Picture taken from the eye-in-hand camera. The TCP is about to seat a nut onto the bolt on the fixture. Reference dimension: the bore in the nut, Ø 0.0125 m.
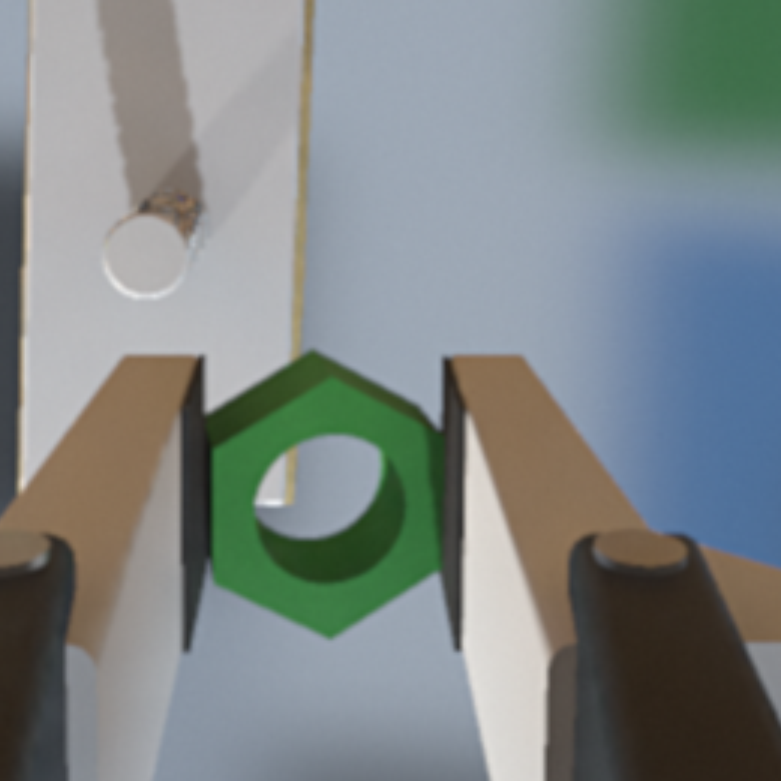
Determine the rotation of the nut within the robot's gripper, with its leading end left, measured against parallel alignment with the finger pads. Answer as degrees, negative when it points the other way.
10
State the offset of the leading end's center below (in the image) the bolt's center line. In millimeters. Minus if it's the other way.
9
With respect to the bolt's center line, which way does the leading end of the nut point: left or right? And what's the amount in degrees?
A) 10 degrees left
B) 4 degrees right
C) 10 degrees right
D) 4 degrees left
A
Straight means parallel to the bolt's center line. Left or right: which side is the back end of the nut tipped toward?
Right
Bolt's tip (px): [145, 256]
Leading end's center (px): [311, 469]
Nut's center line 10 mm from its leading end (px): [331, 509]
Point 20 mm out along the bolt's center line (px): [122, 282]
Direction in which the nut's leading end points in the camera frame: [-0.19, -0.11, 0.98]
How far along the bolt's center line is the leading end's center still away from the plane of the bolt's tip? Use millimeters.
Hard to tell from nearly end-on: probably 54 to 74 mm. A side view would settle it.
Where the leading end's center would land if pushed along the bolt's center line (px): [320, 320]
